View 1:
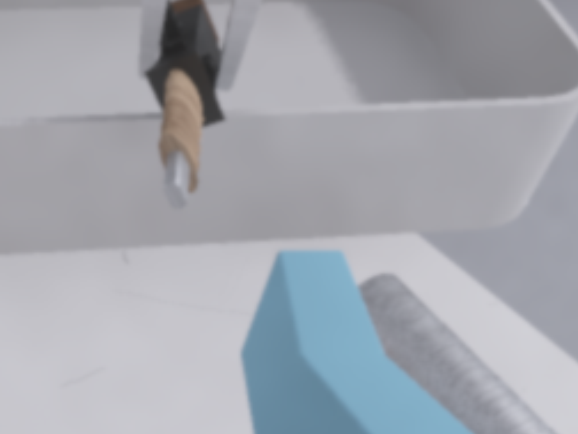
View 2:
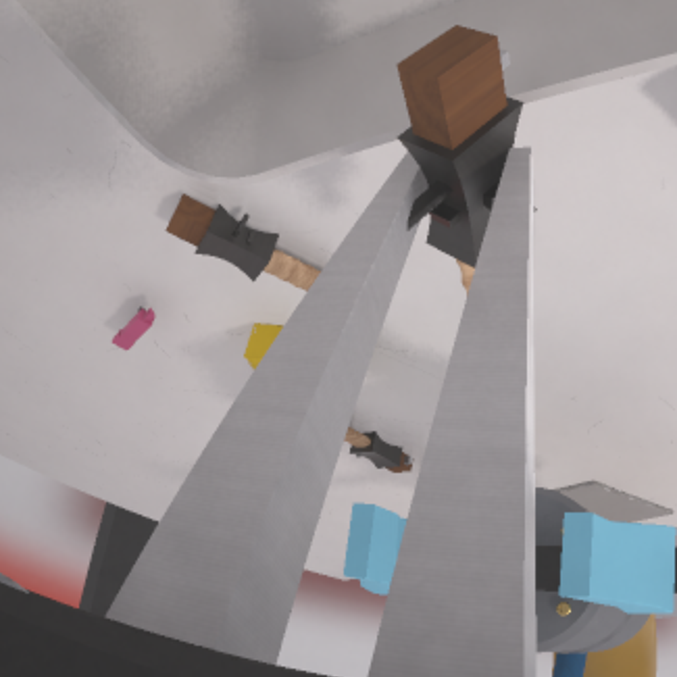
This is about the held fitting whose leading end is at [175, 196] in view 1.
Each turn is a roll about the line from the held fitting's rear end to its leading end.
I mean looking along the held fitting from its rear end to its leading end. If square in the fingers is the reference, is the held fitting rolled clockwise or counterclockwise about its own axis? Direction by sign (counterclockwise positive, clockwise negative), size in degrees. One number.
-31.5
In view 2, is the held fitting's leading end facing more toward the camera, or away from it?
away
